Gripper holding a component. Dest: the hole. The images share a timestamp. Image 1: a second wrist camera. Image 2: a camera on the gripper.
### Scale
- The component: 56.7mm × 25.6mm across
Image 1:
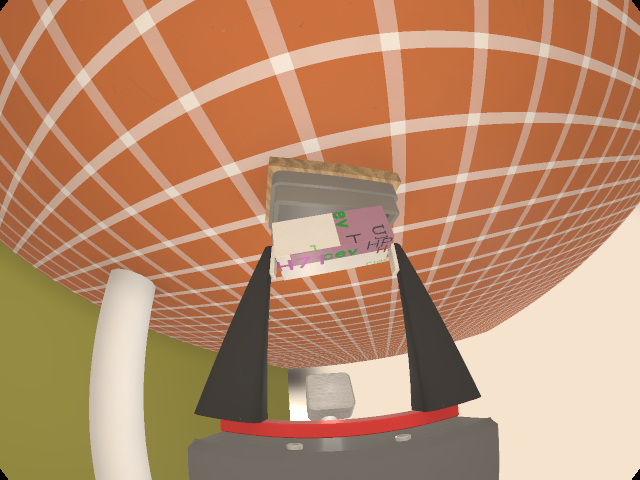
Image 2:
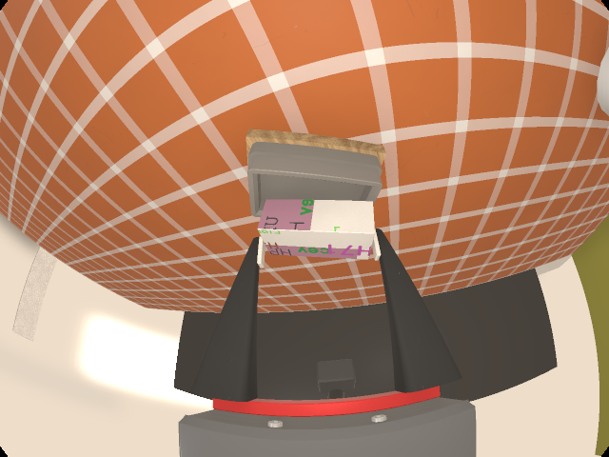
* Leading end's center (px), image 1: [328, 228]
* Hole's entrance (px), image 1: [333, 228]
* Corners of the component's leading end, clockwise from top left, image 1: [271, 222], [381, 204], [374, 233], [280, 249]
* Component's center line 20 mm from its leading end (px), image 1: [336, 260]
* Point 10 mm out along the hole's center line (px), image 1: [335, 243]
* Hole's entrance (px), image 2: [312, 201]
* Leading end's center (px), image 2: [319, 214]
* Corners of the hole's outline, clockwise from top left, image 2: [256, 176], [373, 188], [357, 221], [258, 212]
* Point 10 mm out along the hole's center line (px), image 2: [312, 215]
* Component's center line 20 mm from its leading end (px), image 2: [316, 245]
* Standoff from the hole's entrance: 4.5 mm
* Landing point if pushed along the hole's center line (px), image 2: [319, 208]
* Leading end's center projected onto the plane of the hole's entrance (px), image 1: [327, 221]

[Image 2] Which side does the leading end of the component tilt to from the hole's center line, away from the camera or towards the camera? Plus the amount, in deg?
0°

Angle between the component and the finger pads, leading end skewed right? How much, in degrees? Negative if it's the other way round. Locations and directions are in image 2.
9

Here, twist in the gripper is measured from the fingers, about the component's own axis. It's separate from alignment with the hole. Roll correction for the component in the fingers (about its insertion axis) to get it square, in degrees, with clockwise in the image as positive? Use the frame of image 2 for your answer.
2°

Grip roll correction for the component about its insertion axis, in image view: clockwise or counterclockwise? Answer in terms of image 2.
clockwise

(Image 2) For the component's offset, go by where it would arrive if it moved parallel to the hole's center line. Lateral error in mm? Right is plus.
4.0 mm

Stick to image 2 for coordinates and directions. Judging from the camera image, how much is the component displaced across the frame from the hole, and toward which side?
4.0 mm toward the right

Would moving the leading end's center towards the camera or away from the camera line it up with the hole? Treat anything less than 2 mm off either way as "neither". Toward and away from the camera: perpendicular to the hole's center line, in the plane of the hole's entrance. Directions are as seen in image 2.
Towards

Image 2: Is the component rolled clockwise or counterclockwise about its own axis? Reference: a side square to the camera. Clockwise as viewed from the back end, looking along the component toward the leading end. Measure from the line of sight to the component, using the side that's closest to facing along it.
Counterclockwise

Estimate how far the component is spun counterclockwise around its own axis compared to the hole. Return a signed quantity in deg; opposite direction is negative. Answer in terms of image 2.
14

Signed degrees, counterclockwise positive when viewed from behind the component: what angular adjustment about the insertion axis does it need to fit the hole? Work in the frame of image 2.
-14
